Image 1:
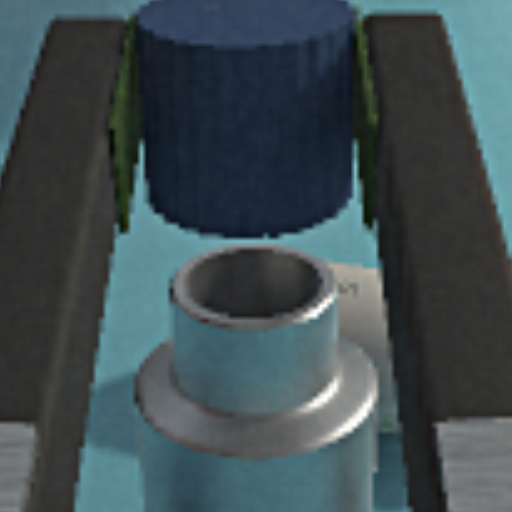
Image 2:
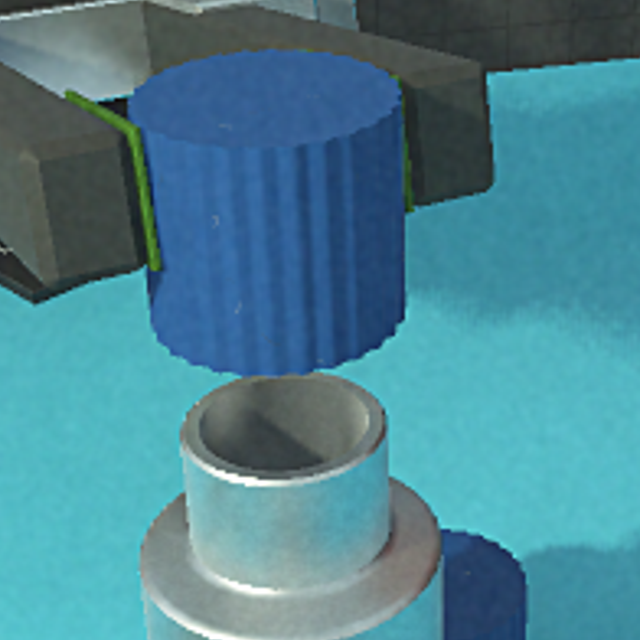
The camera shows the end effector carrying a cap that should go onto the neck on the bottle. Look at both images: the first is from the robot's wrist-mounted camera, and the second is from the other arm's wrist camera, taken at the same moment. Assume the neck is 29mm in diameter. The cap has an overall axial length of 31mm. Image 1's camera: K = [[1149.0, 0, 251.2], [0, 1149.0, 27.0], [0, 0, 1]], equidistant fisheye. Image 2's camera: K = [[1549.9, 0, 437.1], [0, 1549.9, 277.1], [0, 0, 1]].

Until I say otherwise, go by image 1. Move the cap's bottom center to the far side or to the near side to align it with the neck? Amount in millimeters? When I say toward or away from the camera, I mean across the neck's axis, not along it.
0.0 mm

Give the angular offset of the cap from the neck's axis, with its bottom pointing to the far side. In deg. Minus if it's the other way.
0

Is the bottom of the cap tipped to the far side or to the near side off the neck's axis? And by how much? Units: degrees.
0°
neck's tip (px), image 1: (253, 281)
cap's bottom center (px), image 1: (249, 190)
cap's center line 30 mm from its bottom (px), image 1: (245, 17)
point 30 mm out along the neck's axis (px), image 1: (249, 121)
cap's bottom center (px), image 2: (279, 311)
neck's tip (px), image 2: (284, 422)
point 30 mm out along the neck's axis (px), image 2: (271, 229)
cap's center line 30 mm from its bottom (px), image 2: (266, 102)
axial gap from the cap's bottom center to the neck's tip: 17.7 mm
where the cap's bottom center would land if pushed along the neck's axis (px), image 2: (286, 421)
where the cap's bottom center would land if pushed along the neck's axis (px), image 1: (251, 281)
